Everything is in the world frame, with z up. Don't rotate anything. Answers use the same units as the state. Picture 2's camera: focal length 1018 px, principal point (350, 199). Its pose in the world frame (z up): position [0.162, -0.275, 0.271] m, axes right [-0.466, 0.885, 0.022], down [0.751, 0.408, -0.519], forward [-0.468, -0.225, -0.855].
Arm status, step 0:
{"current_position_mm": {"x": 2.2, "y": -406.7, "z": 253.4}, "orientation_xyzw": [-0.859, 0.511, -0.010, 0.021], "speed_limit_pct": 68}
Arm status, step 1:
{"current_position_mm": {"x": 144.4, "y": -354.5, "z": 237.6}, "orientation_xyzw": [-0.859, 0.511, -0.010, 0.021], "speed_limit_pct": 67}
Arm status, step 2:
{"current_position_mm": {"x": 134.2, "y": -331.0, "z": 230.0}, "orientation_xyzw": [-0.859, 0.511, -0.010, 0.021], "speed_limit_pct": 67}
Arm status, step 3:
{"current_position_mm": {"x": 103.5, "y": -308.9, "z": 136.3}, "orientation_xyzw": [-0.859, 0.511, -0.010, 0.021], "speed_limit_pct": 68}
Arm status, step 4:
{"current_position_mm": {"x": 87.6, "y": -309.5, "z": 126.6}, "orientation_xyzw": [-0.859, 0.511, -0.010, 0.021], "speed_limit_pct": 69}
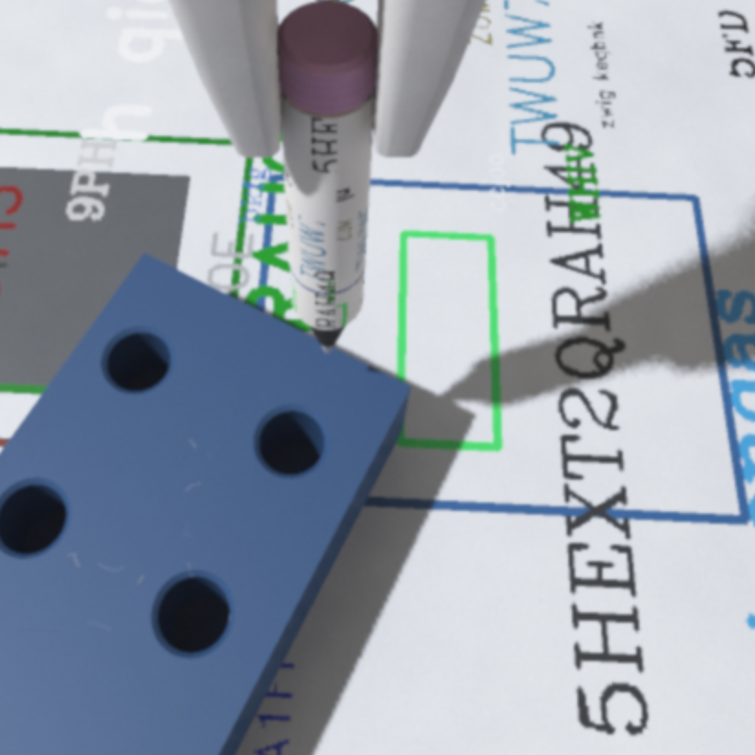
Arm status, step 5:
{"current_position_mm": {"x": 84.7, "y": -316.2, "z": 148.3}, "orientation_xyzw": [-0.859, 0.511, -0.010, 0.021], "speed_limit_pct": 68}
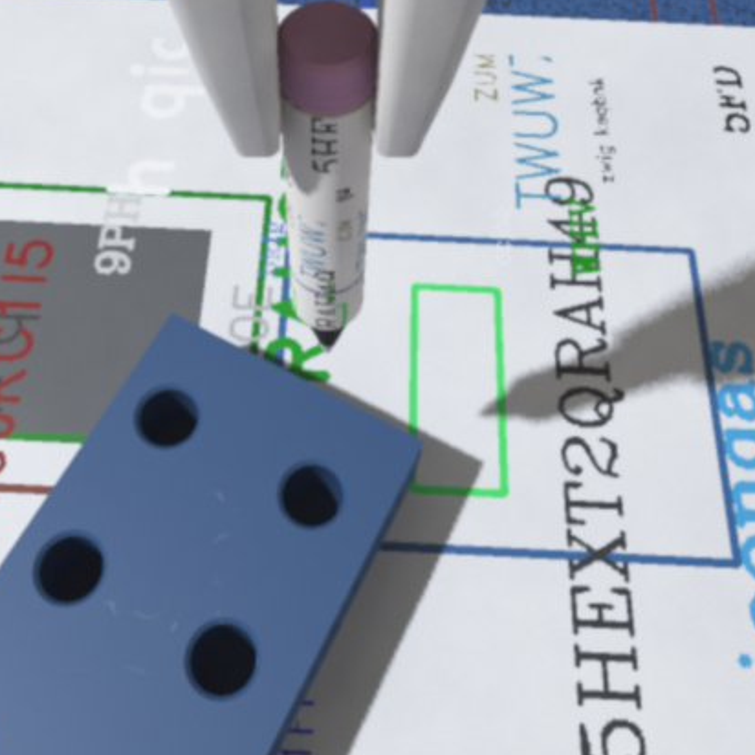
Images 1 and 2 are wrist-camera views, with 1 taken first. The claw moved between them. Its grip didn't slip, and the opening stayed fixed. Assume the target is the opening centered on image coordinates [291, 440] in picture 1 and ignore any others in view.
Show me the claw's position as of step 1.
{"x": 144.4, "y": -354.5, "z": 237.6}
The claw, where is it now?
{"x": 84.7, "y": -316.2, "z": 148.3}
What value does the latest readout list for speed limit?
68%
